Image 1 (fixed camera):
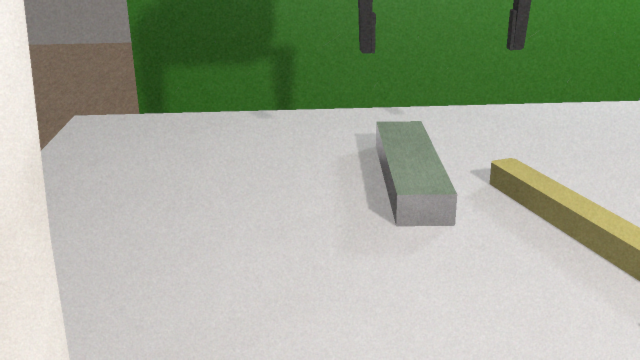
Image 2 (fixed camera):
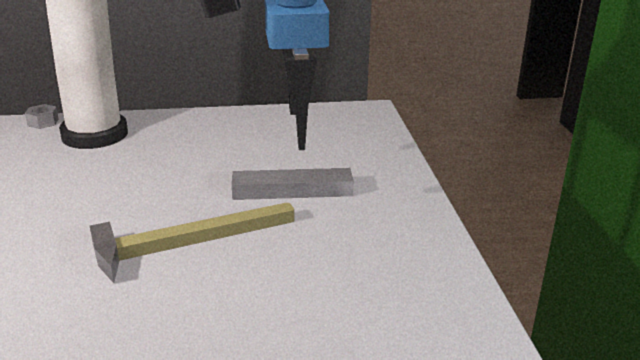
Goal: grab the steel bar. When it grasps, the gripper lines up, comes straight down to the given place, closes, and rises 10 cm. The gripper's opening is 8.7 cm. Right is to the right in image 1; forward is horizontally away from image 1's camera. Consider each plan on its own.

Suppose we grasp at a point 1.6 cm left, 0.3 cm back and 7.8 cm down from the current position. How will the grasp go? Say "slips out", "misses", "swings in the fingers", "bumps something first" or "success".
success

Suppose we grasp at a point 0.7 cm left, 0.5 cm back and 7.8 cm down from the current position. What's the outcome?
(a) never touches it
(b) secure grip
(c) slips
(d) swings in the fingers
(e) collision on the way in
b

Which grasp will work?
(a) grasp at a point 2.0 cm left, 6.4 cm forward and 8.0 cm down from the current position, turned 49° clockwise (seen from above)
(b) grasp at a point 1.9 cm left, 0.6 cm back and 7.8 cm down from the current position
(b)

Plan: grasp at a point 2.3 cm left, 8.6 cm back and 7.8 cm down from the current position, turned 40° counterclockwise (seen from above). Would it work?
No

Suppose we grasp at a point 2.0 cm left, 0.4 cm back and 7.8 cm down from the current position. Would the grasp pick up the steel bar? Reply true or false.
true

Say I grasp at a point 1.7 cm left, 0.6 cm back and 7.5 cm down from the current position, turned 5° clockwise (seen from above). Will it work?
Yes.
